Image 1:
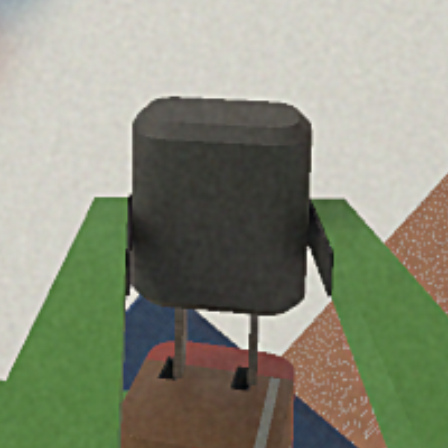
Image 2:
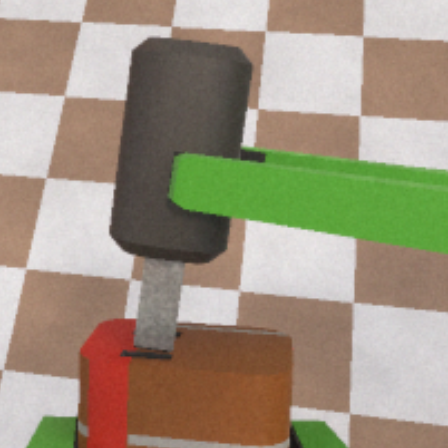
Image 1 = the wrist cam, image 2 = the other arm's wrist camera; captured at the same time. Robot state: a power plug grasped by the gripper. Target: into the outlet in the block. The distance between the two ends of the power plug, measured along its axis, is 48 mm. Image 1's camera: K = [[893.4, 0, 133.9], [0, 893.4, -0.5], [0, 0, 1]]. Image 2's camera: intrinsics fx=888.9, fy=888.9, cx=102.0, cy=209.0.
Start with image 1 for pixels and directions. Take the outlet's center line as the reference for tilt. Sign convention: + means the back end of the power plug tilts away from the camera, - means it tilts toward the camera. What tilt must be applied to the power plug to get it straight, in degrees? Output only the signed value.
+6
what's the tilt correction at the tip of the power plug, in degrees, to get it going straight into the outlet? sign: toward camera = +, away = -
+6°
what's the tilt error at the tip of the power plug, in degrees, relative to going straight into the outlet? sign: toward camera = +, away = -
-6°
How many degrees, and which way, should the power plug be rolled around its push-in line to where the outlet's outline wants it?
6° clockwise.
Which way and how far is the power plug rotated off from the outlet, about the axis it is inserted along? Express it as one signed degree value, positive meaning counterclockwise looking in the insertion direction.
+6°
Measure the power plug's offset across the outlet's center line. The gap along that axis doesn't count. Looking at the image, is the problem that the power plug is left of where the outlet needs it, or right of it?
It's right of it.
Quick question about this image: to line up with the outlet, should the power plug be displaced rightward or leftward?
It should be displaced leftward.
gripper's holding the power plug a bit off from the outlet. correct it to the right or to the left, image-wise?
to the left
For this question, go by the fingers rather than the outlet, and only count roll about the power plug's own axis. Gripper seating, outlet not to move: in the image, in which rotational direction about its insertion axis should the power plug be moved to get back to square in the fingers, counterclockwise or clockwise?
Counterclockwise
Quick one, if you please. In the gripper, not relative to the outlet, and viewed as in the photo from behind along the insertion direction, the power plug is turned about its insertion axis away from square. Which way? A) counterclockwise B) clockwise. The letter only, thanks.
B
